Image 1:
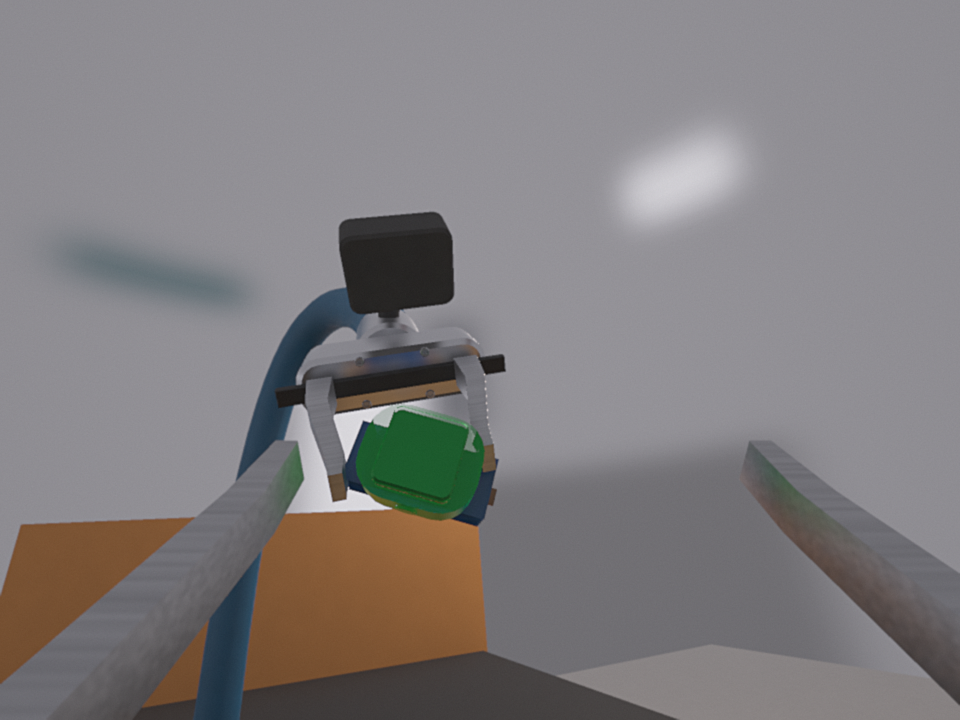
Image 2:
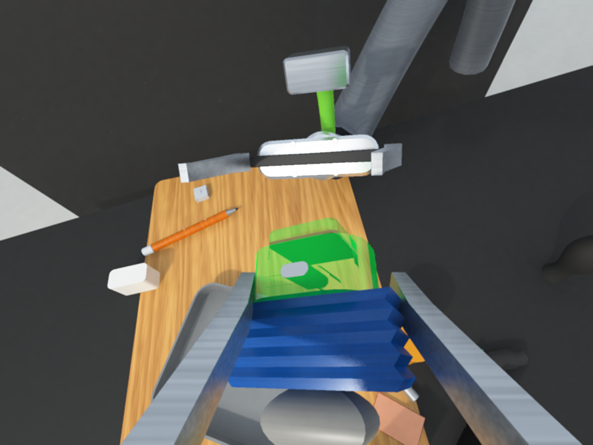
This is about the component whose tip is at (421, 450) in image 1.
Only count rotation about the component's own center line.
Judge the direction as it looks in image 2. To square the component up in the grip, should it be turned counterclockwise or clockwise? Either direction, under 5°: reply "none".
clockwise

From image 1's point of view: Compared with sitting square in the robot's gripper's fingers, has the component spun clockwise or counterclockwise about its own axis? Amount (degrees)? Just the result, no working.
27° clockwise

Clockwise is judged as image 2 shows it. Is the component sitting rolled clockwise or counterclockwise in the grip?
counterclockwise

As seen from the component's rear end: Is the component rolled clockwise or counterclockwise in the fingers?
counterclockwise
